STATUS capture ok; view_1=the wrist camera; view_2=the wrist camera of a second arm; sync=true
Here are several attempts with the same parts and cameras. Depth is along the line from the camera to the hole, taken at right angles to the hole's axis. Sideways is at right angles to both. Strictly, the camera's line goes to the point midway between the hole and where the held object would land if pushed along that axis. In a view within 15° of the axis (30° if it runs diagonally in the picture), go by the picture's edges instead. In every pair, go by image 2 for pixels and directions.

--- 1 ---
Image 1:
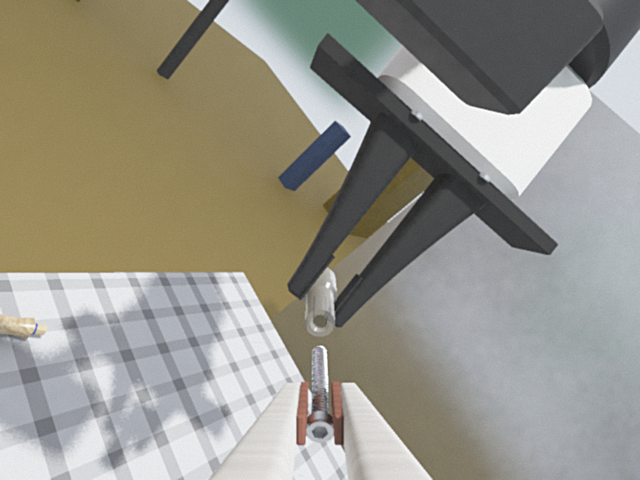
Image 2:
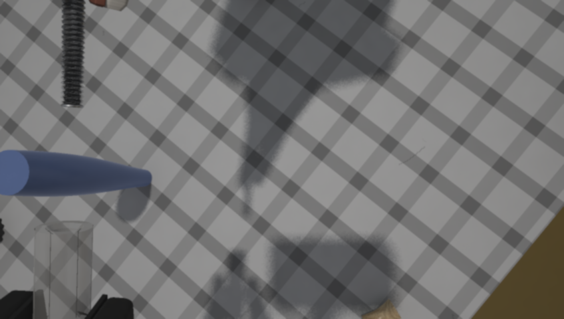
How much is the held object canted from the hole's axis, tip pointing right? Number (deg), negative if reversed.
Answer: 0

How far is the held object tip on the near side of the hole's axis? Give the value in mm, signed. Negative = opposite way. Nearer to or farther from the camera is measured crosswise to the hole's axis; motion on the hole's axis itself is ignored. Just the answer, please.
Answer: 4.0

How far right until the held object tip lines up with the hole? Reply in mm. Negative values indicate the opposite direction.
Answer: -0.8

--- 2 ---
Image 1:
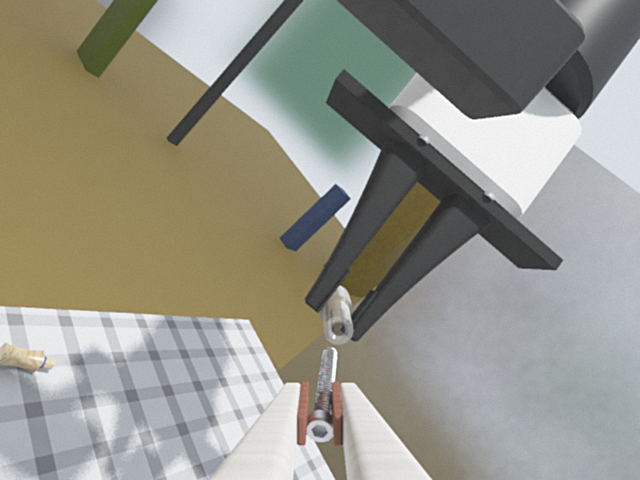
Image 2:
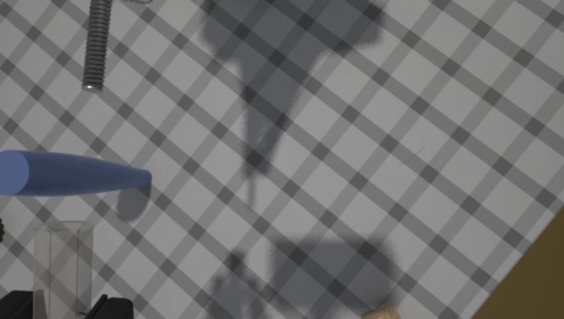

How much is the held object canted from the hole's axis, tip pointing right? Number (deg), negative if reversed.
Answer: -4

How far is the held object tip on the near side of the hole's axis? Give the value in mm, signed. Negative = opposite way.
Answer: 2.9

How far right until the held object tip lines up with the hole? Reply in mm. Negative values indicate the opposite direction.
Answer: -4.2
